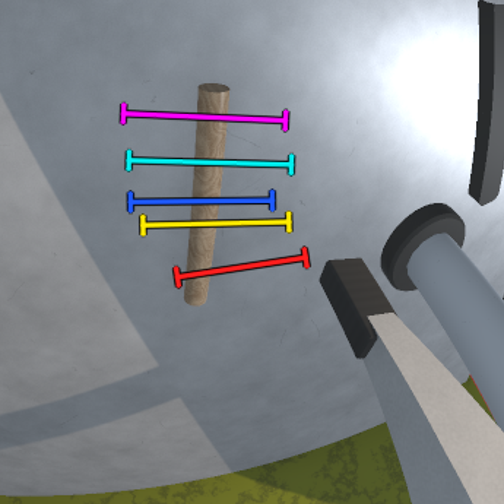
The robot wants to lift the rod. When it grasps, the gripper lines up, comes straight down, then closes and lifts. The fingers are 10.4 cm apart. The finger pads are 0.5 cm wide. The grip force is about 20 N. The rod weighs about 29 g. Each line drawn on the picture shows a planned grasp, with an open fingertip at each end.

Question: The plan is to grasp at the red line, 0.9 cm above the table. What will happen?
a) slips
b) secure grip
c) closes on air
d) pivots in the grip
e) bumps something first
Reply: b
